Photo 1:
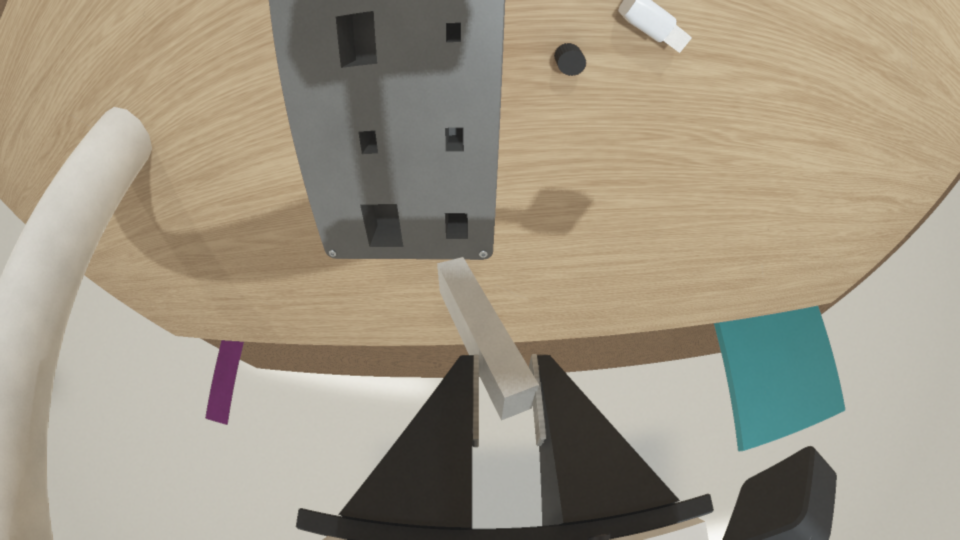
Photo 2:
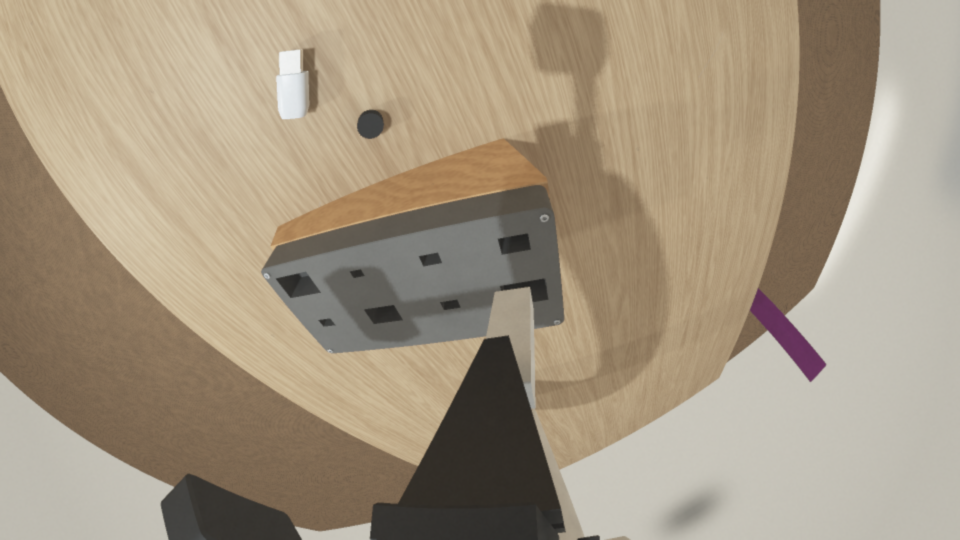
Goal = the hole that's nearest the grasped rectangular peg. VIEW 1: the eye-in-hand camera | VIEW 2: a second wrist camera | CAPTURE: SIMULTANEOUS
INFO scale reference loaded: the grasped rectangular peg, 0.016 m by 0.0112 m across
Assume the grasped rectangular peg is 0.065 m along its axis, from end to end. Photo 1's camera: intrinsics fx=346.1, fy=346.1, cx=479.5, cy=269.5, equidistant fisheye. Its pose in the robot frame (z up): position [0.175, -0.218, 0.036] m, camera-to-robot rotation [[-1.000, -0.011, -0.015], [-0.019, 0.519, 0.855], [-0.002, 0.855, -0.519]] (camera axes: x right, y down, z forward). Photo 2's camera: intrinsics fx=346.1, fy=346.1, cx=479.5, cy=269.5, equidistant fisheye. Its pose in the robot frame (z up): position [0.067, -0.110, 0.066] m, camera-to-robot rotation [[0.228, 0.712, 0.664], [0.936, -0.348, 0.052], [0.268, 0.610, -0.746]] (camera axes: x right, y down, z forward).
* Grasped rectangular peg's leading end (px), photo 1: [451, 274]
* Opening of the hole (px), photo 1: [456, 226]
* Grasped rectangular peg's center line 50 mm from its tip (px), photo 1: [500, 368]
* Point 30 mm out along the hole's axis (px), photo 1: [453, 265]
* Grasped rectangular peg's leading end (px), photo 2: [514, 300]
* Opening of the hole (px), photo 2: [514, 244]
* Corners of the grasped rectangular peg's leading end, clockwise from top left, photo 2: [494, 291], [529, 286], [533, 308], [499, 313]
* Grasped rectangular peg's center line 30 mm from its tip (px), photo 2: [511, 335]
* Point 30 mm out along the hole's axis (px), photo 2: [519, 283]
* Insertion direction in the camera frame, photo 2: [0.00, -0.68, 0.73]
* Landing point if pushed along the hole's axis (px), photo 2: [508, 245]
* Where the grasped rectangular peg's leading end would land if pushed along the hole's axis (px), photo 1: [455, 221]
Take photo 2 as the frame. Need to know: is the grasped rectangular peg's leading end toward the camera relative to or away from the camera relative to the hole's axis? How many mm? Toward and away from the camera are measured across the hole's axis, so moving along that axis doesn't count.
Away, 0.6 mm
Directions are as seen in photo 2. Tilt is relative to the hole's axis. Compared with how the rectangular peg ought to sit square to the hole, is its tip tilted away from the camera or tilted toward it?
Away from the camera
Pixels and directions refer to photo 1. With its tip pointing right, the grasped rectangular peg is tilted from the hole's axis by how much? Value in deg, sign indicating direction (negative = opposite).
-22
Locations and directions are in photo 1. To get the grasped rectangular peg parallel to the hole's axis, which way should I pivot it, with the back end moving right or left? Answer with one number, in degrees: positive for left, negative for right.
22
